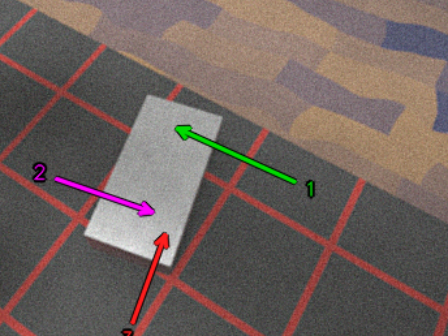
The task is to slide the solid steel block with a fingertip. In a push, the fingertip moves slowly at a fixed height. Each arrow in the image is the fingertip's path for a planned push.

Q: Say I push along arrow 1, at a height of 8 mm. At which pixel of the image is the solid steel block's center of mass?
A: (158, 181)

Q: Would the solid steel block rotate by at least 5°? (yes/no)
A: yes
